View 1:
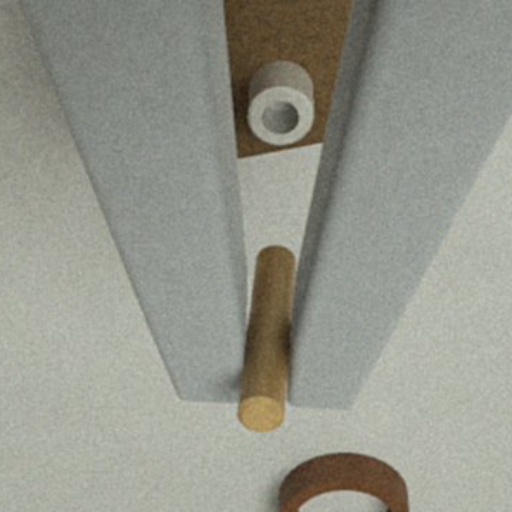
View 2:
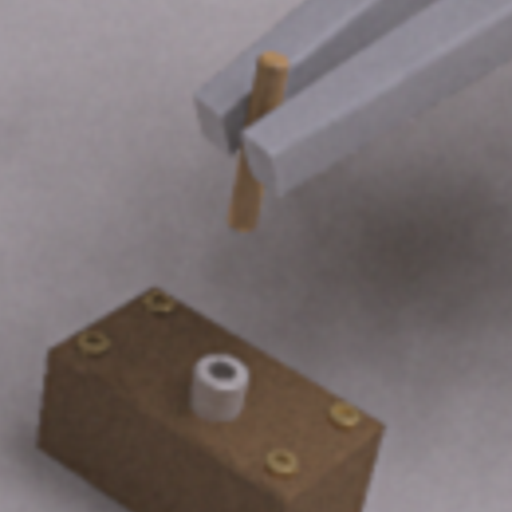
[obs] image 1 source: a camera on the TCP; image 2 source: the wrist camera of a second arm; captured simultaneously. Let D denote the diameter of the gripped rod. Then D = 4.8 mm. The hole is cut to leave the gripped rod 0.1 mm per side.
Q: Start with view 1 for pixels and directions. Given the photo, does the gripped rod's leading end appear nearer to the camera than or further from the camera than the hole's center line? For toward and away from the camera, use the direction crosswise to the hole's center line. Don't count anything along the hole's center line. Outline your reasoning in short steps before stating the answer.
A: View 1: tip at (276, 259), hole at (280, 117)
View 2: tip at (241, 225), hole at (222, 370)
Let g be the gap along the axis, d the offset away from view 1's camera, and s the offset to the right in view 1
s ≈ -0.2 mm
In view 1 it looks 16.3 mm out along the axis: 0.5 g + 0.86 d = 16.3
In view 2 it looks 22.7 mm out along the axis: 0.79 g - 0.44 d - 0.43 s = 22.7
Solving: g = 29.6 mm, d = 1.7 mm
So: further

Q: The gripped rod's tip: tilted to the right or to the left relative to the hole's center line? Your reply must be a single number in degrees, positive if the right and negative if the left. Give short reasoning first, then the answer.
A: Tip at (276, 259)
20 mm back along its center line: (265, 364)
If it were straight, that would be at (273, 372)
The difference has a component of 8.2 px to the left
At about 9.38 px/mm, that's 8.2 / 9.38 = 0.9 mm
Its rear end leans asin(0.9 / 20) = 3° that way, so its tip points to the right
So: +3

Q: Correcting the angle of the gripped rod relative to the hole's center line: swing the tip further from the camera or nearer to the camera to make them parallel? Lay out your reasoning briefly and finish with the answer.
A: Tip at (276, 259)
20 mm back along its center line: (265, 364)
If it were straight, that would be at (273, 372)
The difference has a component of 7.3 px nearer to the camera
At about 6.99 px/mm, that's 7.3 / 6.99 = 1.0 mm
Its rear end leans asin(1.0 / 20) = 3° that way, so its tip points further from the camera
So: nearer

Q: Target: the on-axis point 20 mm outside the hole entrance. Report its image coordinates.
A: (278, 201)

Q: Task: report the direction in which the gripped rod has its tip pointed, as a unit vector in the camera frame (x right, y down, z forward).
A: [0.11, -0.66, 0.74]

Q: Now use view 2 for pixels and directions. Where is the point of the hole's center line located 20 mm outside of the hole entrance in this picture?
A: (240, 273)

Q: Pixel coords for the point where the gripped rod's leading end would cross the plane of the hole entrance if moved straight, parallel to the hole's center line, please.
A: (213, 373)

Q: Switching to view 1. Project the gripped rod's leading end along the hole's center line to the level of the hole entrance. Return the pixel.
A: (278, 129)
